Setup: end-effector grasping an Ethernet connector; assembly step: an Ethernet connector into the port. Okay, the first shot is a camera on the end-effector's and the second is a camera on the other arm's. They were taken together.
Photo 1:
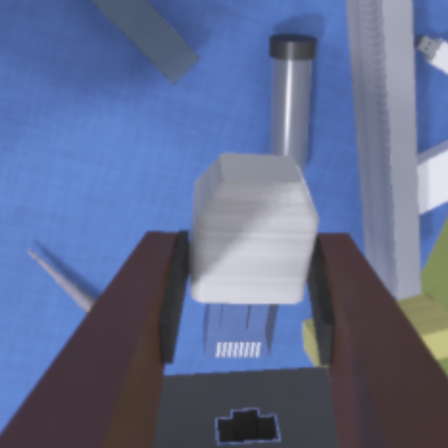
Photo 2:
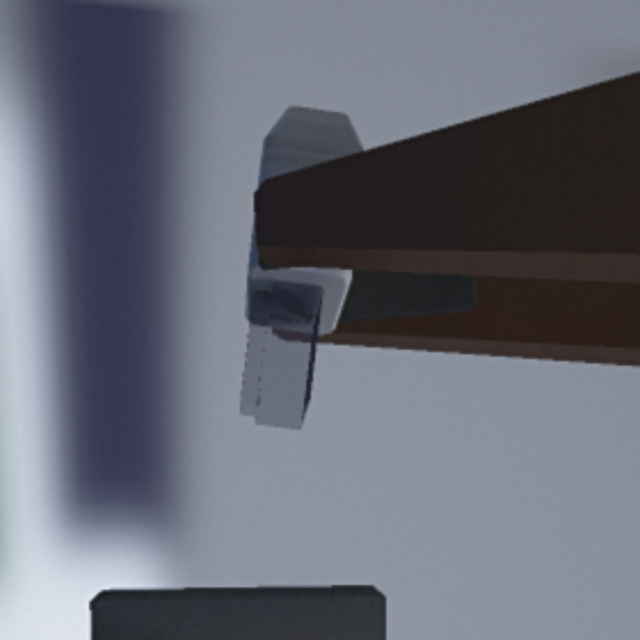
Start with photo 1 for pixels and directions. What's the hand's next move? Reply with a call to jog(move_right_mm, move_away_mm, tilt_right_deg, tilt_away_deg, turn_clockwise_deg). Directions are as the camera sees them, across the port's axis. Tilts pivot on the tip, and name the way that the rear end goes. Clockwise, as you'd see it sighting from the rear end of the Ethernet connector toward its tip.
jog(2.5, 3.5, -6, 7, 1)
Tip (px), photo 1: x=235, y=345
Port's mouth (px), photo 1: x=247, y=429
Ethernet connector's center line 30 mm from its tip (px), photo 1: x=254, y=205
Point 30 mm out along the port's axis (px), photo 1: x=249, y=303
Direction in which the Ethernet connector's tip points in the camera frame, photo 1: [-0.12, 0.82, 0.56]
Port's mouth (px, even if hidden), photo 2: x=258, y=590
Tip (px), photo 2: x=280, y=414
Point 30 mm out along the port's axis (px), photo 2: x=255, y=368
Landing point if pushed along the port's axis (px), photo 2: x=282, y=589
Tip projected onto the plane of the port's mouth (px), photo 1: x=234, y=441
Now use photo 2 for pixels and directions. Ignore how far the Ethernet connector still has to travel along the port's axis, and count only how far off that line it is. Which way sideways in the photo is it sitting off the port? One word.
right
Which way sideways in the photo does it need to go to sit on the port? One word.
left
